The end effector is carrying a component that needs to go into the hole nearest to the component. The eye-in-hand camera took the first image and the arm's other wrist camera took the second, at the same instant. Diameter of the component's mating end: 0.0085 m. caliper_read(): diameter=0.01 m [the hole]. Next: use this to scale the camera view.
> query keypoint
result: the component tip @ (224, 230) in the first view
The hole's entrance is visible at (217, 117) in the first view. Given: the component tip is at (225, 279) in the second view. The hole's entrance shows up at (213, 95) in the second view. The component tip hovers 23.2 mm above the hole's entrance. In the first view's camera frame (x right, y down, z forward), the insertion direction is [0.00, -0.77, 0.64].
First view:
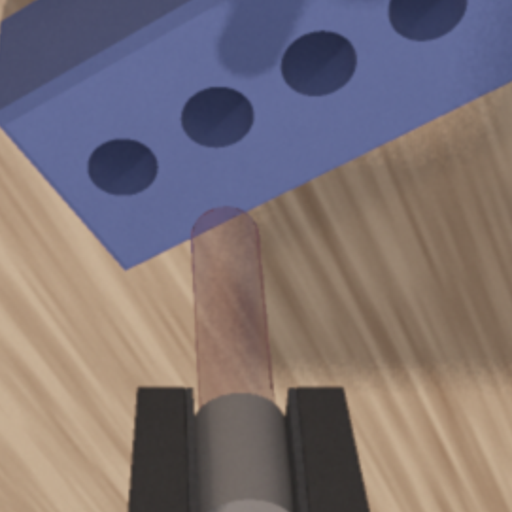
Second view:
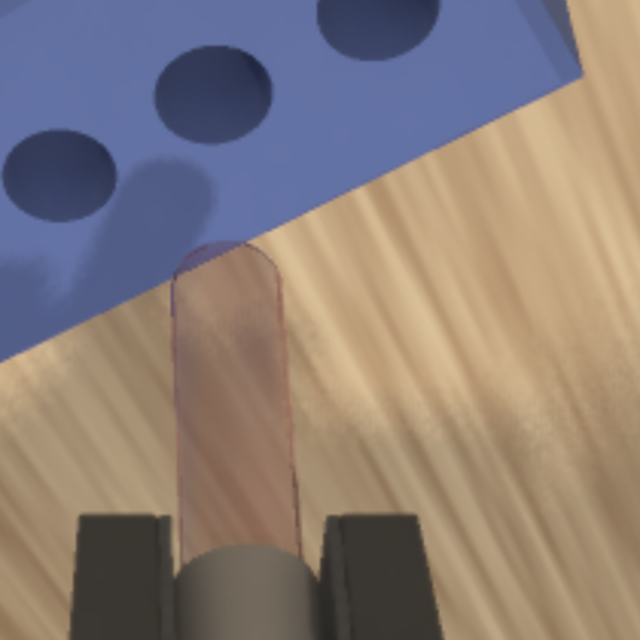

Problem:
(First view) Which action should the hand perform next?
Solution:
It's lined up and straight, so push it straight in.
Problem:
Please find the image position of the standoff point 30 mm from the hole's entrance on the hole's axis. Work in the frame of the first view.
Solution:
(226, 266)
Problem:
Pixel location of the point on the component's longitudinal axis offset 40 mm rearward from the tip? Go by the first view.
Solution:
(242, 476)
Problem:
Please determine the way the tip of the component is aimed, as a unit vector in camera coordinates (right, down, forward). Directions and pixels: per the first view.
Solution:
[-0.01, -0.77, 0.64]
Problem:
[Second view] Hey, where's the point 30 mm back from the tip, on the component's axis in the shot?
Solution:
(242, 567)
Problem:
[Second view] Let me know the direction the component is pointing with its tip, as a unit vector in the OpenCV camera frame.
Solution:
[0.01, -0.77, 0.64]
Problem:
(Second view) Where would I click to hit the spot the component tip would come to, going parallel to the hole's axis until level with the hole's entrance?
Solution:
(213, 95)
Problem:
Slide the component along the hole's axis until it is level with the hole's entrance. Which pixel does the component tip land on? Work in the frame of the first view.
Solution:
(217, 117)
